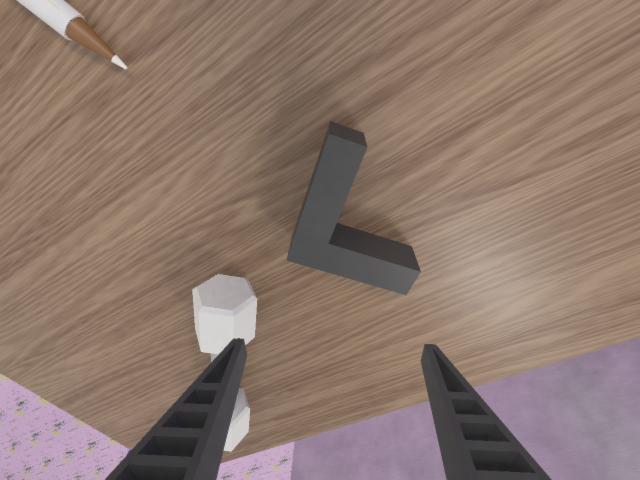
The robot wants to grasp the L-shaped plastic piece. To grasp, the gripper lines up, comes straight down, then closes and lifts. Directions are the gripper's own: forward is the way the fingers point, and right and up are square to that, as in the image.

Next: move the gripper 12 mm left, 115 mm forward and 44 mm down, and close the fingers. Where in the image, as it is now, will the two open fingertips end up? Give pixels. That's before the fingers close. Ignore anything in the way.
(275, 260) and (361, 262)

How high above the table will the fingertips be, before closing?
19 mm

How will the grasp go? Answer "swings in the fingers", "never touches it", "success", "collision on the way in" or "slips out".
collision on the way in

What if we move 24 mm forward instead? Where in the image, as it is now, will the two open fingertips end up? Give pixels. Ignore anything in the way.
(259, 301) and (410, 304)

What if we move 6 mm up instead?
(243, 334) and (425, 340)
